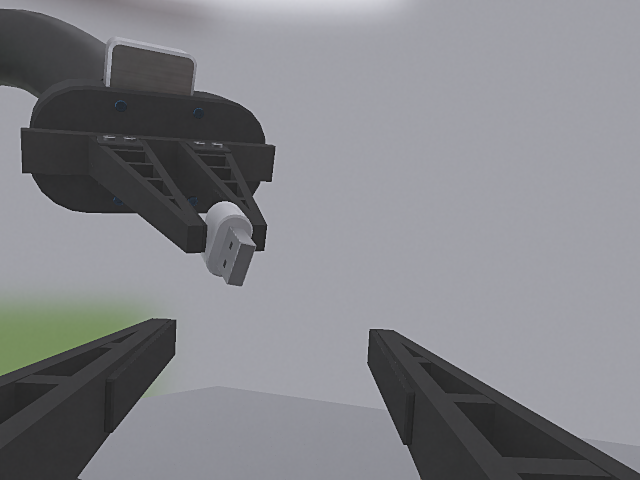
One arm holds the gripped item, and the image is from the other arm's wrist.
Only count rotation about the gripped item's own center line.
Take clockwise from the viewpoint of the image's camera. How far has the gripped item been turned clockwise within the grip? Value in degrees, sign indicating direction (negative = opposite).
12
